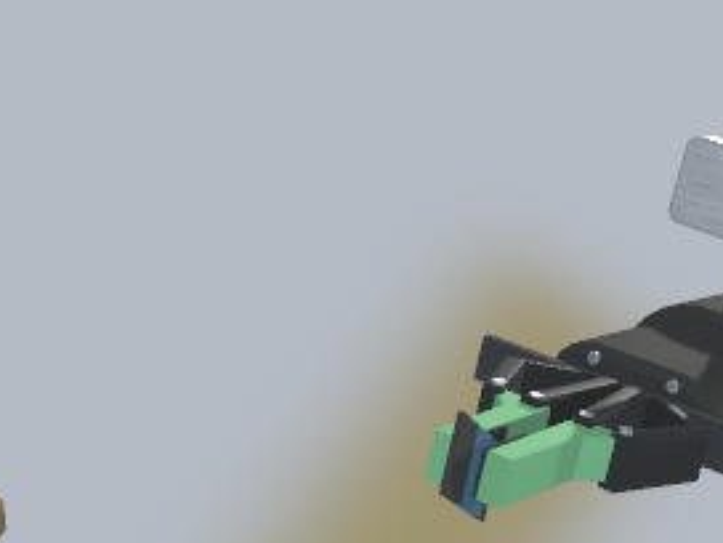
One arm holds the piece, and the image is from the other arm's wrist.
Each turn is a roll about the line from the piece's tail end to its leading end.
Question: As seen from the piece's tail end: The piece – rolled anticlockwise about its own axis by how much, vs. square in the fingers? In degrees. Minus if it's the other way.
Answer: -16.2
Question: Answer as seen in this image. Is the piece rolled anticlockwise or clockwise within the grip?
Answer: anticlockwise
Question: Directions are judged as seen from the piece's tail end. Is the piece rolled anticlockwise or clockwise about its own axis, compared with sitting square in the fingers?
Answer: clockwise
